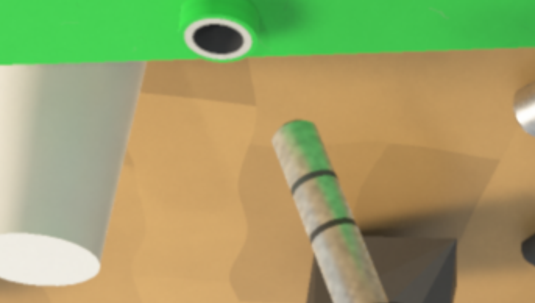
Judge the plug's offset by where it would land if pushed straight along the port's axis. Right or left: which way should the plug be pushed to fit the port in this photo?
It should be pushed to the left.
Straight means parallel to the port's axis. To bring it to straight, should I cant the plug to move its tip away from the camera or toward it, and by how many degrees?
Tip toward the camera, 4°
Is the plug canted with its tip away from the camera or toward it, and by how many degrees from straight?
Tip away from the camera, 4°
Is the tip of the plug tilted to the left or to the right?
The tip is tilted to the left.
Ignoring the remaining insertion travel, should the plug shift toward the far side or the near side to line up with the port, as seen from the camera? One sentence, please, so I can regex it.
It should shift toward the near side.
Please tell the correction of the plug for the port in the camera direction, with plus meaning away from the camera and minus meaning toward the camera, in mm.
-2 mm
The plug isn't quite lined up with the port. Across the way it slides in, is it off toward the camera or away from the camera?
away
